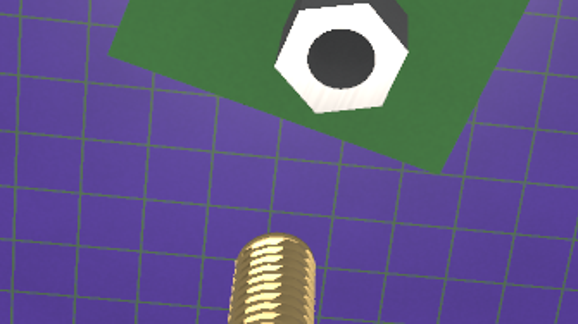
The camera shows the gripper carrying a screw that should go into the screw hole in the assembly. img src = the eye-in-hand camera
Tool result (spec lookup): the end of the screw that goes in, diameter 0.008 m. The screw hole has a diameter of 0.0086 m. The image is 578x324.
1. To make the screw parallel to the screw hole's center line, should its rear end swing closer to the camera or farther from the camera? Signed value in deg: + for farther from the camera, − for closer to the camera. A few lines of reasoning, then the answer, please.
If it were straight, the screw would be seen about 39° from end-on
It's seen about 38° from end-on
Its rear end leans 39 - 38 = 1° closer to the camera, so its leading end points farther from the camera
Answer: 1

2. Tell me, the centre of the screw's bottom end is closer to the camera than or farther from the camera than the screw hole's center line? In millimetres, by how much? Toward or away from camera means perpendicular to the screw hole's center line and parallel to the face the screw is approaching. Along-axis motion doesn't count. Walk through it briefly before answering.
Leading end at (275, 263), screw hole at (341, 59)
Gap along the axis ≈ 31.0 mm
Pushed straight in, it lands at (303, 100)
Its miss has a component of 45.2 px farther from the camera
Scale that way ≈ 6.99 px/mm
Offset = 45.2 / 6.99 = 6.5 mm
Answer: 6.5 mm farther

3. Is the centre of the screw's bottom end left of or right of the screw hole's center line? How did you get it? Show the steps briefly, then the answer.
Leading end at (275, 263), screw hole at (341, 59)
Gap along the axis ≈ 31.0 mm
Pushed straight in, it lands at (303, 100)
Its miss has a component of 32.1 px left
Scale that way ≈ 7.93 px/mm
Offset = 32.1 / 7.93 = 4.0 mm
Answer: Left

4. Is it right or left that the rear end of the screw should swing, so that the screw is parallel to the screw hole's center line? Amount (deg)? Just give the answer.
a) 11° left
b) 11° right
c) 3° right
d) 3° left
d
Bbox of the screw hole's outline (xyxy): [307, 28, 375, 89]
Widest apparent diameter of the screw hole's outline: 68 px
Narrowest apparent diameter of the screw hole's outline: 60 px
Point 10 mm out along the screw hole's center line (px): (336, 100)
